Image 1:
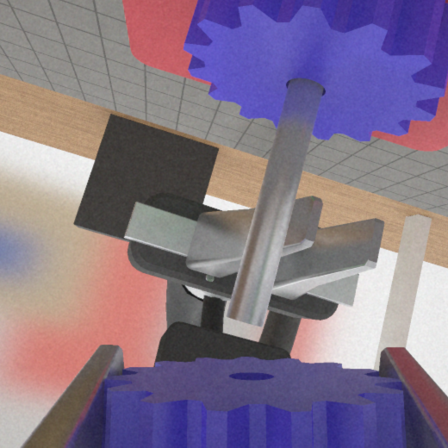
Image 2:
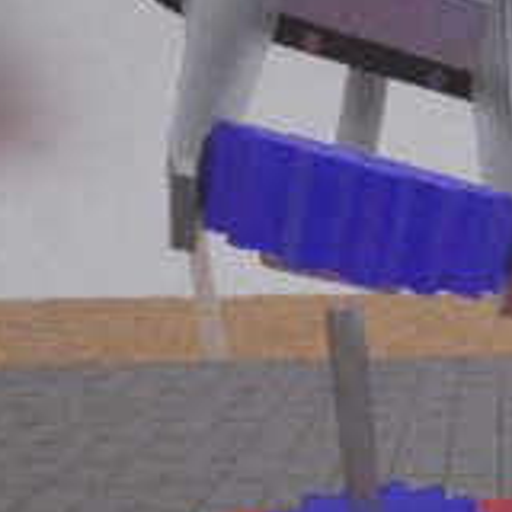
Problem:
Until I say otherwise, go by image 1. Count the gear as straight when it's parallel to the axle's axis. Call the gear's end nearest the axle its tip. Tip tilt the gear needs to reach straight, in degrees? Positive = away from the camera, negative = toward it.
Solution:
+2°
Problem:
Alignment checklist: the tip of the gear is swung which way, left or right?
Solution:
left
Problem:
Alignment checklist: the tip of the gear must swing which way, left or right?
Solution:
right
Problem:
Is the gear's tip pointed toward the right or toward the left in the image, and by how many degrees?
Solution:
Toward the left, 15°
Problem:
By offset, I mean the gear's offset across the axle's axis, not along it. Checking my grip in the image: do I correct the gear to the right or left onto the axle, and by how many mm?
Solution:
Left, 4 mm
